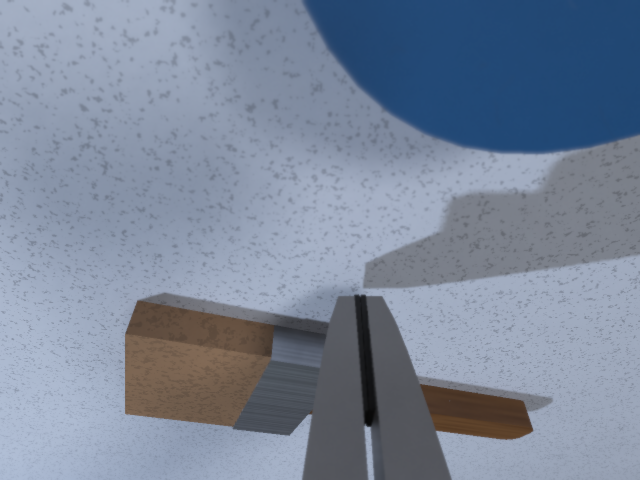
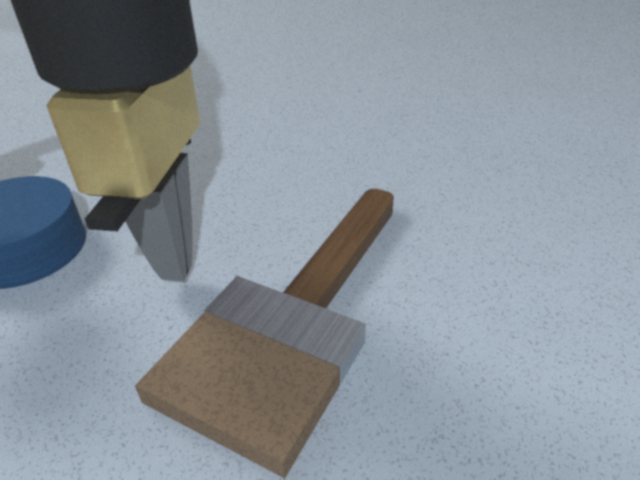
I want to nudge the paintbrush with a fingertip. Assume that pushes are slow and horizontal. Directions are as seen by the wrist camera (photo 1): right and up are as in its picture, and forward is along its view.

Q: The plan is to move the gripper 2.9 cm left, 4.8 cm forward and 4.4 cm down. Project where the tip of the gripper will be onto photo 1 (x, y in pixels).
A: (276, 395)

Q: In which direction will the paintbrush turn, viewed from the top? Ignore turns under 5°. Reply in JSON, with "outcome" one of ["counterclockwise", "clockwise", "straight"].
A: {"outcome": "counterclockwise"}
